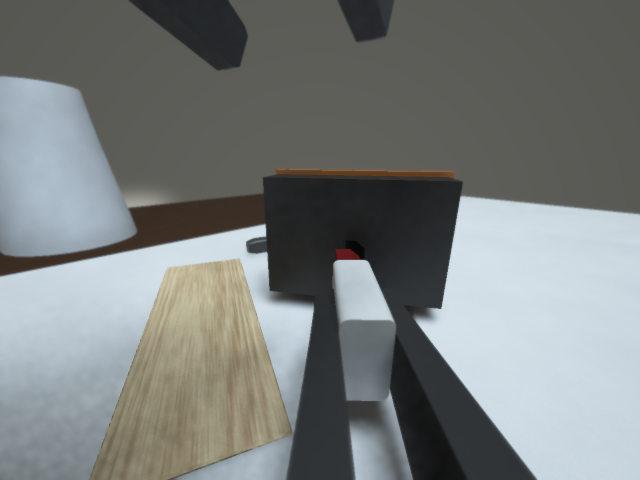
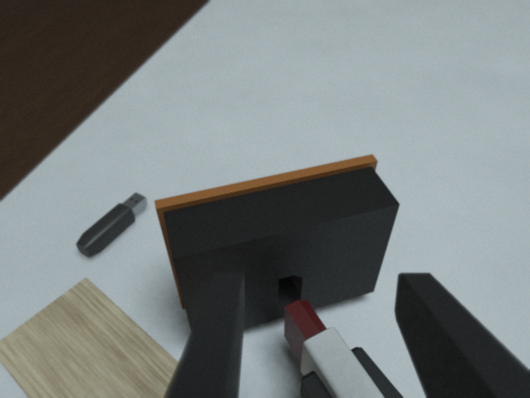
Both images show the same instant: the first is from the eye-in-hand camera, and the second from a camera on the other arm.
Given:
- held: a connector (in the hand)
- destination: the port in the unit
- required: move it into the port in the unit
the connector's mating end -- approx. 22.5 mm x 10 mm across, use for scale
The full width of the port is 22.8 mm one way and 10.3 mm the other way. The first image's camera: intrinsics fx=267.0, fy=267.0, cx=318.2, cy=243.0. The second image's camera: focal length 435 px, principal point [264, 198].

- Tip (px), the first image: [346, 273]
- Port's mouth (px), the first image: [352, 263]
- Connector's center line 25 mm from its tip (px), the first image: [353, 303]
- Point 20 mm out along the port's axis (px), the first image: [348, 282]
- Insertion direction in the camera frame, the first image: [0.20, -0.31, 0.93]
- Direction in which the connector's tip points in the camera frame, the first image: [0.01, -0.32, 0.95]
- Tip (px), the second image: [295, 315]
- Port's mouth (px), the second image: [290, 292]
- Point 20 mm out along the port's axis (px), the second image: [307, 334]
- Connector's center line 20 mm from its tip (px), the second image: [323, 358]
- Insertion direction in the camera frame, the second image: [-0.29, -0.67, 0.68]
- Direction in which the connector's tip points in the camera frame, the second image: [-0.47, -0.62, 0.63]
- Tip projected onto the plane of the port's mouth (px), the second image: [286, 293]
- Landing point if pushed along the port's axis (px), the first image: [349, 263]
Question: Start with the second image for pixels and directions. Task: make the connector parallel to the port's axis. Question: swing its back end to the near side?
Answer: Yes
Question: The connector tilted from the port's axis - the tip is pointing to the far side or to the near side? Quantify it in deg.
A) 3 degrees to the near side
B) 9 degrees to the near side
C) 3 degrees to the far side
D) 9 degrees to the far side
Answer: A
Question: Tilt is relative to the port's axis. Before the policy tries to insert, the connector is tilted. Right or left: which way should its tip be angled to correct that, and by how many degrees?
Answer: Right, 11 degrees
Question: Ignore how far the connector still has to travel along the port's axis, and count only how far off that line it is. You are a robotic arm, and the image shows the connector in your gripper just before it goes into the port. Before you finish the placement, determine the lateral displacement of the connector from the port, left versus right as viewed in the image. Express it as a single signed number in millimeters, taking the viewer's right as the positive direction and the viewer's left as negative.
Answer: -2 mm
